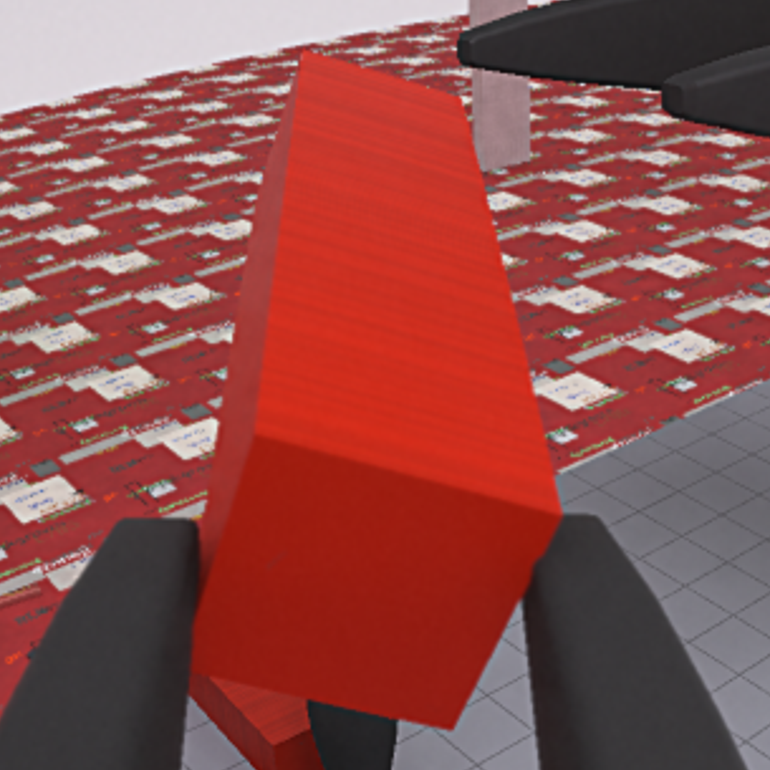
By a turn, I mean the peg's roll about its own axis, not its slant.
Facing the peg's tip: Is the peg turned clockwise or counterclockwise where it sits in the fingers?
counterclockwise

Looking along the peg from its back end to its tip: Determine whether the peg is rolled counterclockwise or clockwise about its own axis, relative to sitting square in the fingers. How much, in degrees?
clockwise, 18 degrees

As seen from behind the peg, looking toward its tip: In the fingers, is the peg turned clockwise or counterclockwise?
clockwise

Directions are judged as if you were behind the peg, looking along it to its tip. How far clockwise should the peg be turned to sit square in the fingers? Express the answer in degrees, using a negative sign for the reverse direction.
-18
